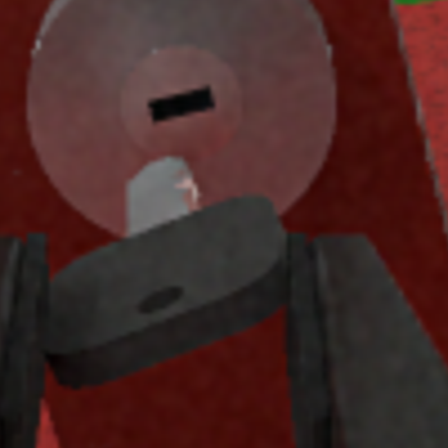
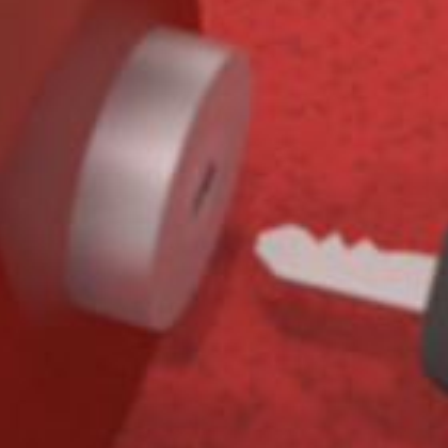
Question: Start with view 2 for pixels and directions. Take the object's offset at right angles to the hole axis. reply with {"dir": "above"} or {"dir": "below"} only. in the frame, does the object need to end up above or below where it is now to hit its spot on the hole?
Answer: {"dir": "above"}

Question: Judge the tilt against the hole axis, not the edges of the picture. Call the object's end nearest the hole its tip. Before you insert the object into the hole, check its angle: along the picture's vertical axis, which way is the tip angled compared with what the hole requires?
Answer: Down

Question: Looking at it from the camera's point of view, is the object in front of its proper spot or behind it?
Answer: behind

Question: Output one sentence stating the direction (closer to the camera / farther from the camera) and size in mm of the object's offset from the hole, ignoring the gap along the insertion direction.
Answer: The object is 1.9 mm farther from the camera.

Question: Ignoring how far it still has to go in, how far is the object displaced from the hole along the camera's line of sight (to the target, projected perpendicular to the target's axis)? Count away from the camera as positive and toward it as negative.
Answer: +1.9 mm
